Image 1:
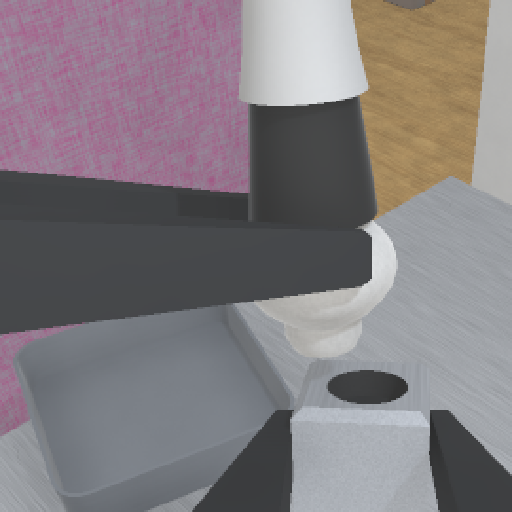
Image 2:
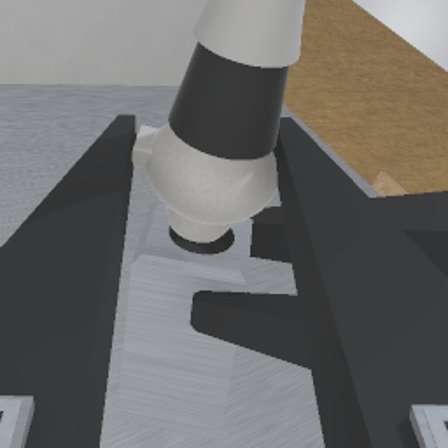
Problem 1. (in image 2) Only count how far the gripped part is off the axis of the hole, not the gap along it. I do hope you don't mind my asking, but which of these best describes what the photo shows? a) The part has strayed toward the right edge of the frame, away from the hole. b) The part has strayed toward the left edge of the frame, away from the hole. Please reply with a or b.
b
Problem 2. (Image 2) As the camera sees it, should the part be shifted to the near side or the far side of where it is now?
the far side
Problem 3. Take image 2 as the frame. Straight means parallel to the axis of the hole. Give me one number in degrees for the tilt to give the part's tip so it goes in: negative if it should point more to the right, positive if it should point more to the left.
-6°
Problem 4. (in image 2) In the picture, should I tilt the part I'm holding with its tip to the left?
No
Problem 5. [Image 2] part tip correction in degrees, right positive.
6
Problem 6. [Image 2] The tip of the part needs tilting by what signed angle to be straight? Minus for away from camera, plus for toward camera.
+3°
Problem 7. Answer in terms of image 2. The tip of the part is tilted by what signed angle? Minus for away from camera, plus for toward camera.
-3°
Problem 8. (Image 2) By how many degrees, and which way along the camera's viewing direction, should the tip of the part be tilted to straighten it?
3° toward the camera
